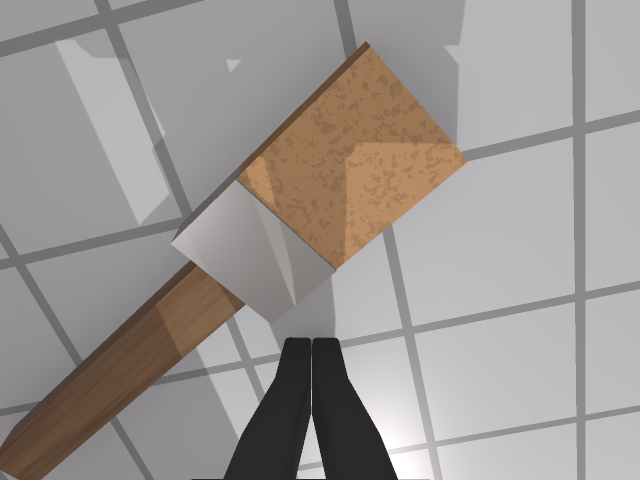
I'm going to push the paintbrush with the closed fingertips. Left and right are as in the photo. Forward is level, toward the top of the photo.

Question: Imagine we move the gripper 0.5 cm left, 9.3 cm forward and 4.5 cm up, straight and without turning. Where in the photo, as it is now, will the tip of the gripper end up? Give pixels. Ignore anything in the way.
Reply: (275, 98)

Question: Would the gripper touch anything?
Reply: Yes

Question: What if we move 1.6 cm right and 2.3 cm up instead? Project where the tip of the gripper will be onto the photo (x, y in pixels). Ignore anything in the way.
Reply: (369, 414)
